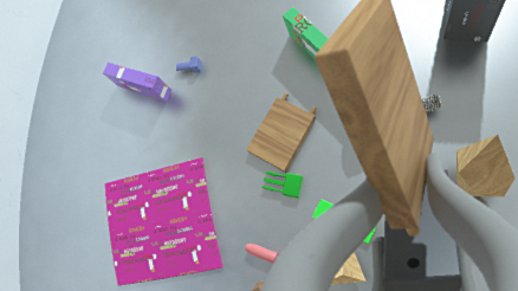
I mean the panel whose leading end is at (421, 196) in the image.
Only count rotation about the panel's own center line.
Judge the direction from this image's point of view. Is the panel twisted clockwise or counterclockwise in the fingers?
clockwise
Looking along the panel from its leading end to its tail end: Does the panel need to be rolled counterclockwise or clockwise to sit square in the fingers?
clockwise
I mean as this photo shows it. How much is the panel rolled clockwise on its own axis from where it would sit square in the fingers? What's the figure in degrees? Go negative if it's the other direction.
10
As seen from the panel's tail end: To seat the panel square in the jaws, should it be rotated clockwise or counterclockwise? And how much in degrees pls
counterclockwise, 10°
